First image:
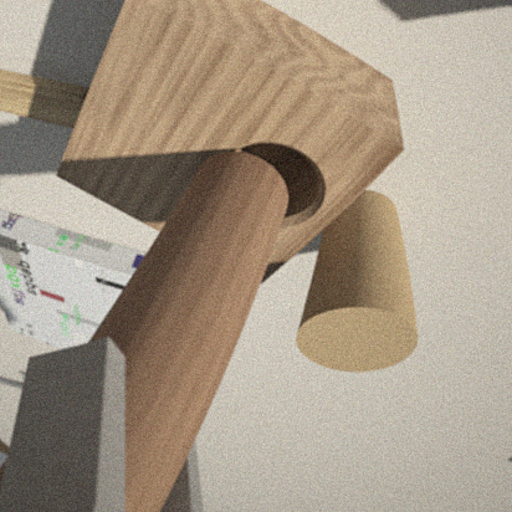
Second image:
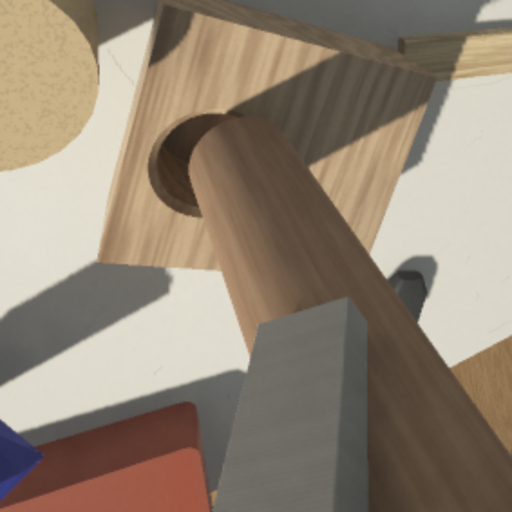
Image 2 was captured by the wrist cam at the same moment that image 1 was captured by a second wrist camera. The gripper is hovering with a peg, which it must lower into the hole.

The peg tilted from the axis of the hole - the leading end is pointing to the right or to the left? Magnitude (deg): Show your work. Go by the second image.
Leading end at (239, 159)
50 mm back along its center line: (311, 299)
If it were straight, that would be at (279, 291)
The difference has a component of 30.4 px to the right
At about 5.88 px/mm, that's 30.4 / 5.88 = 5.2 mm
Its back end leans asin(5.2 / 50) = 6° that way, so its leading end points to the left
Answer: left, 6 degrees
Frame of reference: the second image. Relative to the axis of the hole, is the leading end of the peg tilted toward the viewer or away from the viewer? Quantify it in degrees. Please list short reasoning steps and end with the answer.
If it were straight, the peg would be seen about 28° from end-on
It's seen about 34° from end-on
Its back end leans 34 - 28 = 6° away from the viewer, so its leading end points toward the viewer
Answer: toward, 6 degrees
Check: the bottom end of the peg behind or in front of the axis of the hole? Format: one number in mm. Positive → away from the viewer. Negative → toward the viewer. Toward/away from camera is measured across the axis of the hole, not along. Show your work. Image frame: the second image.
The second image: leading end at (239, 159), hole at (212, 164)
The first image: leading end at (242, 189), hole at (268, 187)
Let g be the gap along the axis, d the offset away from the second image's camera, and s the offset to the right in the second image
s ≈ 6.8 mm
In the second image it looks 0.1 mm out along the axis: 0.47 g + 0.88 d - 0.05 s = 0.1
In the first image it looks 1.8 mm out along the axis: 0.68 g - 0.73 d + 0.05 s = 1.8
Solving: g = 1.7 mm, d = -0.4 mm
Answer: -0.4
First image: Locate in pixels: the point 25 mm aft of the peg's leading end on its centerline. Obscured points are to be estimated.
(212, 252)
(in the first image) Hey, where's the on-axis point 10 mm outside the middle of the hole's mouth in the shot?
(262, 214)
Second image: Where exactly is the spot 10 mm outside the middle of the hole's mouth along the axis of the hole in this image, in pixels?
(216, 184)
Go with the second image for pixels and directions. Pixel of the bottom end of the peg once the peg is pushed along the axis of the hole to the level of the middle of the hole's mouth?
(239, 156)
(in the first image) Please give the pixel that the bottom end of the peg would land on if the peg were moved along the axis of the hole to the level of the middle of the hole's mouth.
(243, 185)
